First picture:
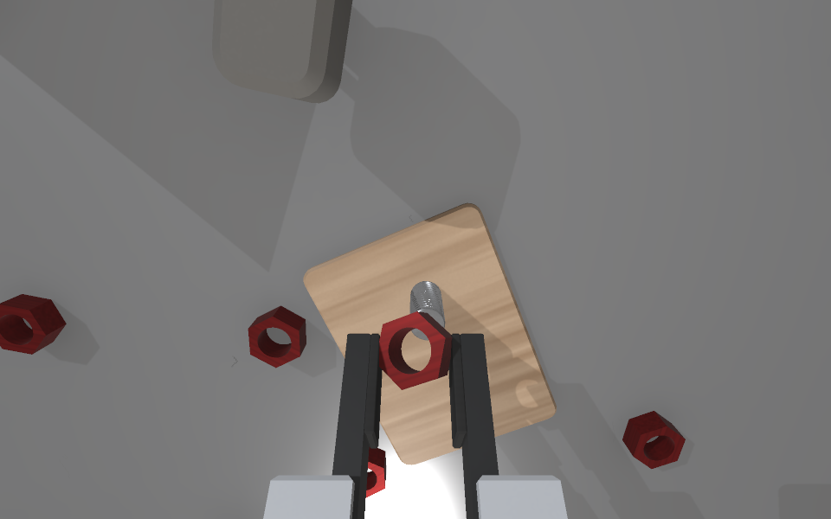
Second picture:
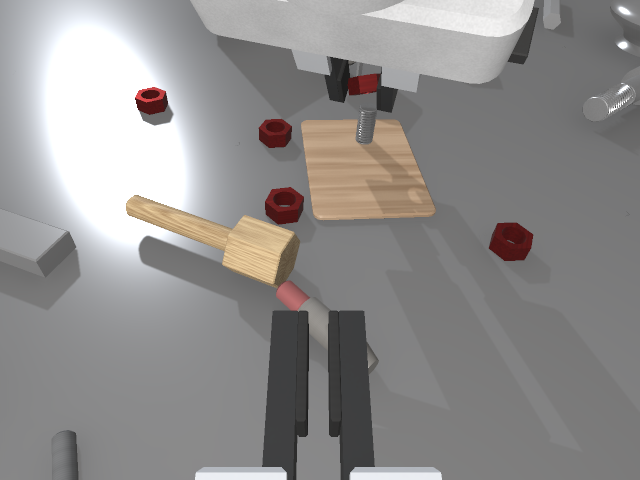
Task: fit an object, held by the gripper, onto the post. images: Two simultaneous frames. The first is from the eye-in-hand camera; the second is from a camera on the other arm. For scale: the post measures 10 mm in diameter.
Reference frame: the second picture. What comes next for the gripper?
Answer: Swing the object's back end 15° right and 30° towards the camera, pivoting on its leading end. Shift the object 2 mm right and 2 mm away from the camera. Then guide it straight on.
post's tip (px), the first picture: (427, 324)
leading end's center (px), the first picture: (421, 349)
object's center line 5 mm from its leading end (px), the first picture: (414, 349)
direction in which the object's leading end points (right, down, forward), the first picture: [0.34, 0.16, 0.93]
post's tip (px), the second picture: (368, 106)
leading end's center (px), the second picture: (366, 93)
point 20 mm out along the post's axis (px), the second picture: (373, 71)
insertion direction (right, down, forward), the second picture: [-0.05, 0.70, 0.71]
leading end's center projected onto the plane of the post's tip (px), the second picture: (364, 108)
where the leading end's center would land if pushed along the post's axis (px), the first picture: (420, 332)
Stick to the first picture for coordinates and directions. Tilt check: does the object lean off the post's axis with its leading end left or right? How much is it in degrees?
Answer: 18° right
